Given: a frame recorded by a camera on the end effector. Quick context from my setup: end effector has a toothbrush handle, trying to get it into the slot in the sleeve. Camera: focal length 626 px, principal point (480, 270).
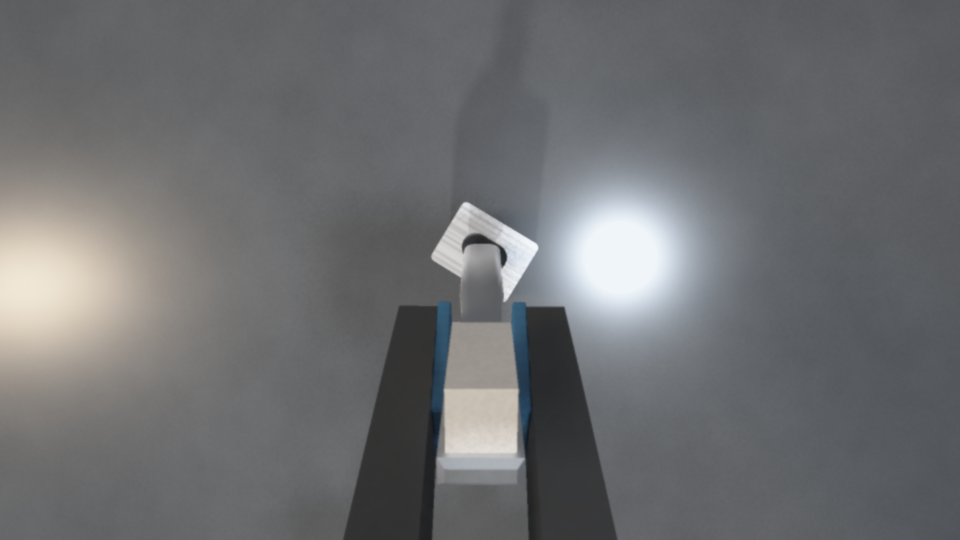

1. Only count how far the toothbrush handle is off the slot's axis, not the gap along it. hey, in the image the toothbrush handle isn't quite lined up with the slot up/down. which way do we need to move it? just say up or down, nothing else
down
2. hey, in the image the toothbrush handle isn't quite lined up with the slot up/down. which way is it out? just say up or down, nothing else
up
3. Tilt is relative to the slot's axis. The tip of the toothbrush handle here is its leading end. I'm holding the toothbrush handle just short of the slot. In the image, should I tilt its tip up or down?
Down
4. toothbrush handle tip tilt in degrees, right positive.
-3
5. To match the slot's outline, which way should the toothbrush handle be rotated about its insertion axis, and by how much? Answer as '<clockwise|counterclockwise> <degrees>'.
clockwise 31
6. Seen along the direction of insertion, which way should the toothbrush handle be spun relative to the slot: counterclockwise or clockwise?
It should be spun clockwise.
